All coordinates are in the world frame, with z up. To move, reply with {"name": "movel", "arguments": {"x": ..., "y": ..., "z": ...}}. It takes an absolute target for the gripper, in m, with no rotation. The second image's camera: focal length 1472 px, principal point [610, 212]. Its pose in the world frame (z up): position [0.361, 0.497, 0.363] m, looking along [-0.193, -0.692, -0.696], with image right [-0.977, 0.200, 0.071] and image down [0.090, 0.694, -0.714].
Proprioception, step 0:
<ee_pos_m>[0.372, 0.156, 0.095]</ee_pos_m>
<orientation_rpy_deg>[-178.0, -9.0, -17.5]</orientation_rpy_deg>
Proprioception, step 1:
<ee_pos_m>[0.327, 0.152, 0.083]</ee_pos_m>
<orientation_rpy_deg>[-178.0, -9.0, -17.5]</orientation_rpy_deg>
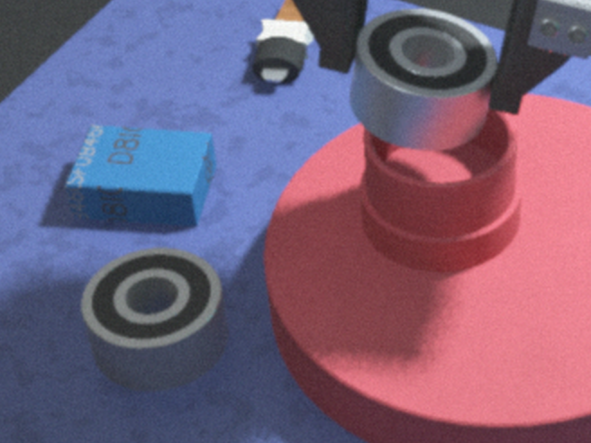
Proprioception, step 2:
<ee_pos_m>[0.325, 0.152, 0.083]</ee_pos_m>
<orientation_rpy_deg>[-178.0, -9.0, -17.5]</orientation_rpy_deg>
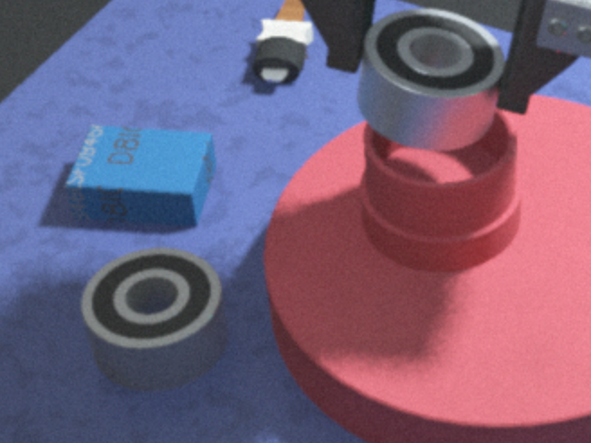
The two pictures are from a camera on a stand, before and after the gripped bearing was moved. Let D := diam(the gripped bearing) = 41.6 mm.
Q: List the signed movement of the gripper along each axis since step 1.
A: [-0.002, 0.000, 0.000]

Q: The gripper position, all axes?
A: [0.325, 0.152, 0.083]
